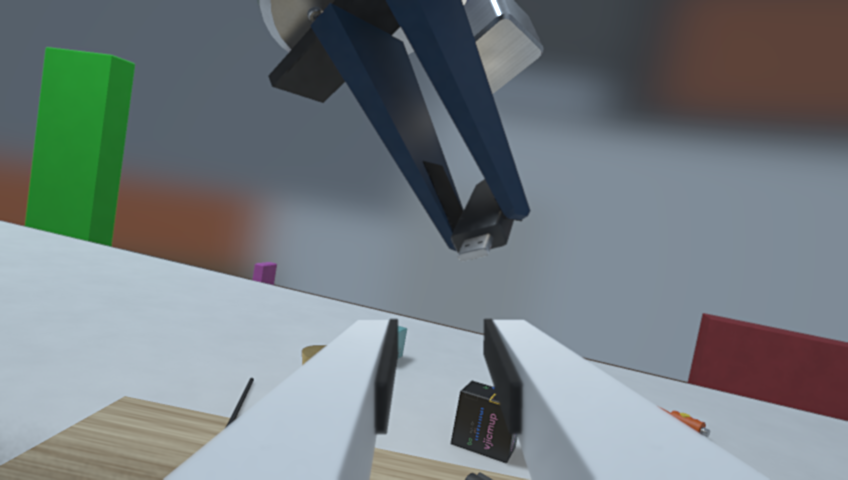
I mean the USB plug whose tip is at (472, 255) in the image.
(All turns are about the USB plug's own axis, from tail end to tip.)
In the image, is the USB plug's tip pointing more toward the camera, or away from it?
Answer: toward
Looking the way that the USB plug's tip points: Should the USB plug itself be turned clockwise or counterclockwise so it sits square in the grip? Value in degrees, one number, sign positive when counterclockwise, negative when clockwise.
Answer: -17.1
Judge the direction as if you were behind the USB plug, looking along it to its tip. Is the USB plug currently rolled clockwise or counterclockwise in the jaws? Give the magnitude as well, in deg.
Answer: counterclockwise, 17.1°
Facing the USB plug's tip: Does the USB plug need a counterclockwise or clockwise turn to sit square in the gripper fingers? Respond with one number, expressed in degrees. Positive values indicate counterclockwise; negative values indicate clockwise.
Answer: 17.1
